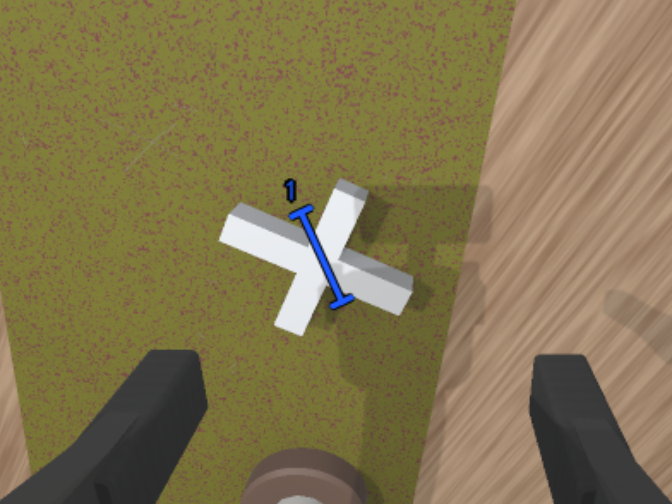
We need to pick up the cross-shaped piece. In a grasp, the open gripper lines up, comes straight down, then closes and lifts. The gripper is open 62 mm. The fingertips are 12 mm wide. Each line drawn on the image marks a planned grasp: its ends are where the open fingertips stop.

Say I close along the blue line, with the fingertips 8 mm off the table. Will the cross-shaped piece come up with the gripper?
Yes.
